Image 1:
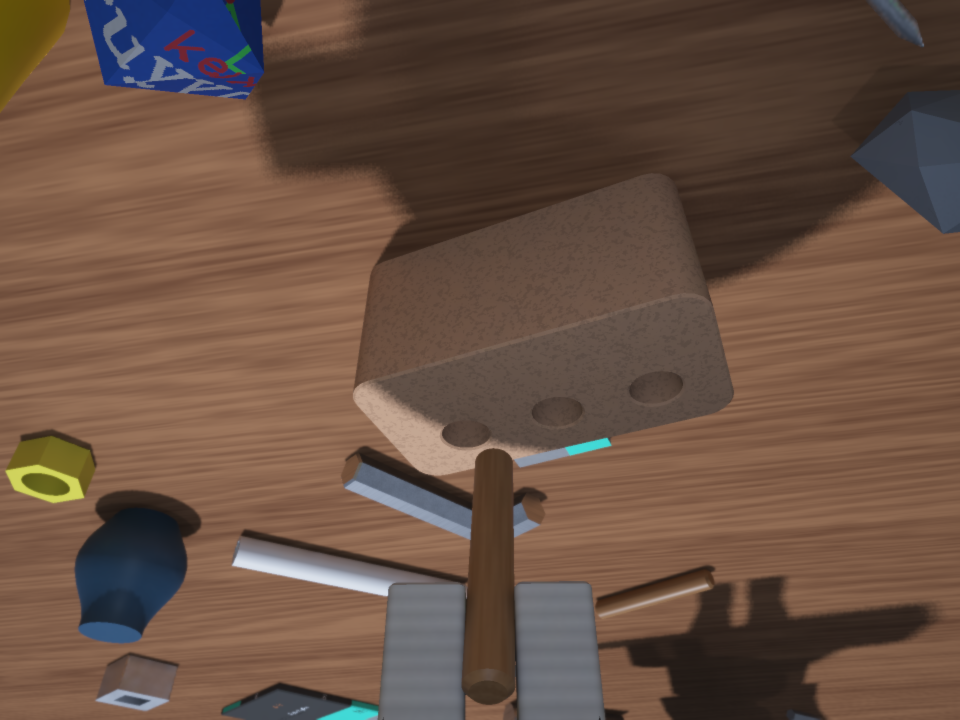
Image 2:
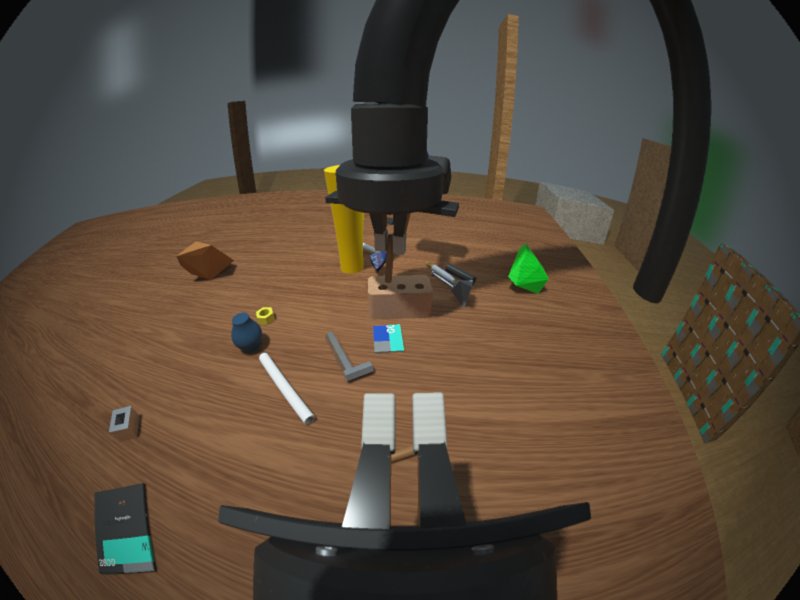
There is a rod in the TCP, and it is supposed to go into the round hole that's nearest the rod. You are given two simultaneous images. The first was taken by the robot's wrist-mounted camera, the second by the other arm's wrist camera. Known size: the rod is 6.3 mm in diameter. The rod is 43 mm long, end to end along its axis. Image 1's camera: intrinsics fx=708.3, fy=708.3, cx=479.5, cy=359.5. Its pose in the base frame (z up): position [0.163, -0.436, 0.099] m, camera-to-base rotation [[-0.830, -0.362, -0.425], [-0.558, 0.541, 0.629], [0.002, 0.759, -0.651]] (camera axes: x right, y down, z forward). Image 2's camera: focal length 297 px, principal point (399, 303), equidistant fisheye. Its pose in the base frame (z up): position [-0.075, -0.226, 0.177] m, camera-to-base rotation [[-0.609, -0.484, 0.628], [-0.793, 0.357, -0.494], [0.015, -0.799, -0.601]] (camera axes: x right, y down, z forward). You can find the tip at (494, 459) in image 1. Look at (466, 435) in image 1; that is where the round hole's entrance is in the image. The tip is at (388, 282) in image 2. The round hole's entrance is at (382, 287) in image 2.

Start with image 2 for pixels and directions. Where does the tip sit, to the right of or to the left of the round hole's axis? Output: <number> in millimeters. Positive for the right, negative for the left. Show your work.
Tip at (388, 282), round hole at (382, 287)
Gap along the axis ≈ 5.6 mm
Pushed straight in, it lands at (388, 287)
Its miss has a component of 5.4 px to the right
Scale that way ≈ 1.12 px/mm
Offset = 5.4 / 1.12 = 4.8 mm
Final answer: 4.8
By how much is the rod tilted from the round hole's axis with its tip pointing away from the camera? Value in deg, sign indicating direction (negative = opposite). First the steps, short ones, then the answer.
Tip at (388, 282)
30 mm back along its center line: (390, 248)
If it were straight, that would be at (387, 252)
The difference has a component of 5.0 px further from the camera
At about 0.53 px/mm, that's 5.0 / 0.53 = 9.4 mm
Its tail end leans asin(9.4 / 30) = 18° that way, so its tip points nearer to the camera
Final answer: -18
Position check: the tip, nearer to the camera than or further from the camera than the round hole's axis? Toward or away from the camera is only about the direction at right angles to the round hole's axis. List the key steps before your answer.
Image 2: tip at (388, 282), round hole at (382, 287)
Image 1: tip at (494, 459), round hole at (466, 435)
Let g be the gap along the axis, d the offset away from image 2's camera, and s the offset to the right in image 2
s ≈ 4.8 mm
In image 2 it looks 4.3 mm out along the axis: 0.83 g + 0.56 d - 0.01 s = 4.3
In image 1 it looks 3.9 mm out along the axis: 0.82 g - 0.52 d - 0.22 s = 3.9
Solving: g = 5.7 mm, d = -0.6 mm
Final answer: nearer
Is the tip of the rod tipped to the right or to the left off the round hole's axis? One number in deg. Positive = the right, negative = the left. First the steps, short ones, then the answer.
Tip at (388, 282)
30 mm back along its center line: (390, 248)
If it were straight, that would be at (387, 252)
The difference has a component of 3.0 px to the right
At about 1.19 px/mm, that's 3.0 / 1.19 = 2.5 mm
Its tail end leans asin(2.5 / 30) = 5° that way, so its tip points to the left
Final answer: -5
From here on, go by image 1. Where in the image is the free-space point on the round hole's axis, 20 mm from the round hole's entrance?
(464, 542)
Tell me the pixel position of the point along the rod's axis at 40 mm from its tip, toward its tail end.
(488, 672)
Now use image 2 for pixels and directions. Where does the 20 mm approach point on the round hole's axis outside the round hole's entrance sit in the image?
(382, 268)
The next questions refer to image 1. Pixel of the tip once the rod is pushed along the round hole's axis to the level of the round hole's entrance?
(493, 432)
